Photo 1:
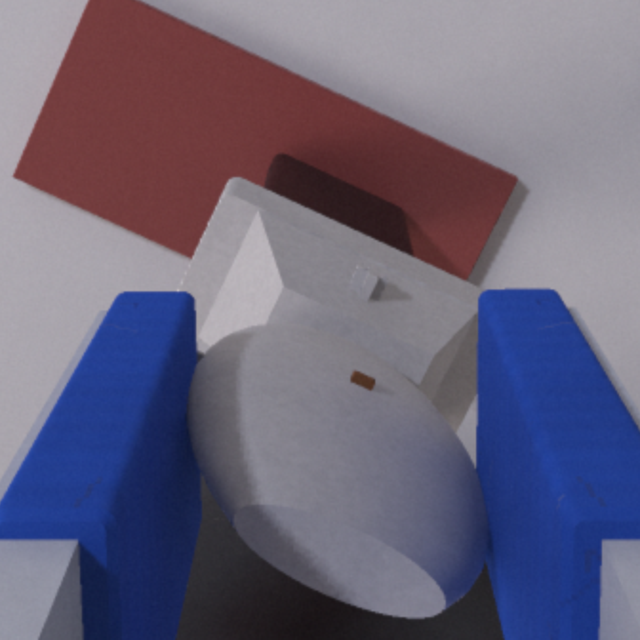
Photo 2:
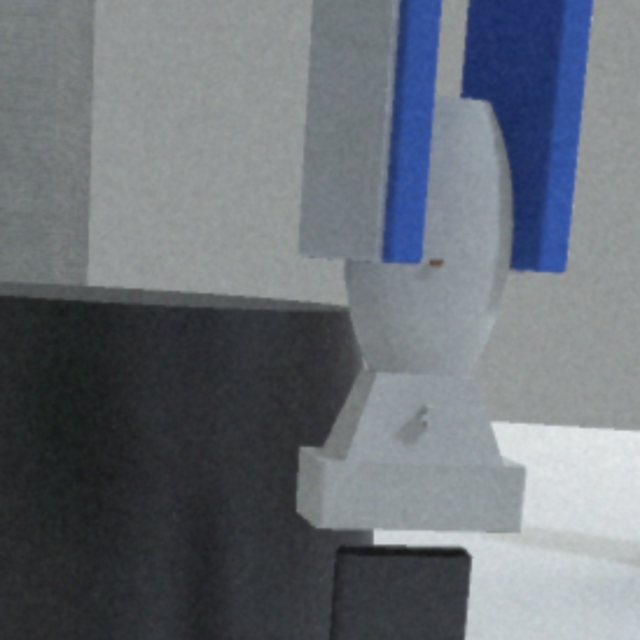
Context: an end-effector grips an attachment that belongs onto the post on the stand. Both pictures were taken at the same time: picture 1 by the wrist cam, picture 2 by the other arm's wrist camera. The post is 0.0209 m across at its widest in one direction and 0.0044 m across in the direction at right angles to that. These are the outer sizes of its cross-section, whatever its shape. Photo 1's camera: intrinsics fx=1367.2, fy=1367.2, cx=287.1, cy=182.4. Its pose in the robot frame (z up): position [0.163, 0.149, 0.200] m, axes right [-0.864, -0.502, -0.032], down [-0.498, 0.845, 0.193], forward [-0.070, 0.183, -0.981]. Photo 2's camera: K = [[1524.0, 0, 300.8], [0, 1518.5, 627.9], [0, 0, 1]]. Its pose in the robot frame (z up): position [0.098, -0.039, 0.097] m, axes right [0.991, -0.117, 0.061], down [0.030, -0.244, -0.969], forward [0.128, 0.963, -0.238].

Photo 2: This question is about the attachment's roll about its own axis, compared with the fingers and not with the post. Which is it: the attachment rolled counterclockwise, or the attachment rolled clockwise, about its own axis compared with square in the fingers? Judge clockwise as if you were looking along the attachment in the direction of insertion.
Clockwise
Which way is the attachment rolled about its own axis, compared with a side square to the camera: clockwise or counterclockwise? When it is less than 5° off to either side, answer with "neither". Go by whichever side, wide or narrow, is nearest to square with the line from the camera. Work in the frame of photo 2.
Counterclockwise
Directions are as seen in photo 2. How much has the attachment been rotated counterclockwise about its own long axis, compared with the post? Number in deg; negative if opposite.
0.0
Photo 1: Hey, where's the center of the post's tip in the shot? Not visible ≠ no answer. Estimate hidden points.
(336,287)
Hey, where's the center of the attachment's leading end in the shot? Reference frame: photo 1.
(337,296)
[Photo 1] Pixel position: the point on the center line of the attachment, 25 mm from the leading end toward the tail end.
(337,374)
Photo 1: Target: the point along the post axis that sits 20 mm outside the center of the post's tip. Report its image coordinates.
(337,344)
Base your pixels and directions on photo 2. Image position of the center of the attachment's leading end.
(407,522)
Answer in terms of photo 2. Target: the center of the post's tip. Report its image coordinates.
(404,546)
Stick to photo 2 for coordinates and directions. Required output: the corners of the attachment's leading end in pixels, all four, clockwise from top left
(294,511), (490,515), (523,533), (315,528)
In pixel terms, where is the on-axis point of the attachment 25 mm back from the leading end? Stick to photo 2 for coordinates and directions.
(420,353)
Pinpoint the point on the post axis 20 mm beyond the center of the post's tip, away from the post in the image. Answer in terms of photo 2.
(415,413)
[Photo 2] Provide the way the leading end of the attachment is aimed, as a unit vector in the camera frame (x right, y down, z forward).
[-0.06, 0.97, 0.24]
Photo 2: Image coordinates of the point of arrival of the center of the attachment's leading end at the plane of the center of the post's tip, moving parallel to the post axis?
(405,546)
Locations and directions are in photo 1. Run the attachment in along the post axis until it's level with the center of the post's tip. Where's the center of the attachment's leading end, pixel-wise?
(336,287)
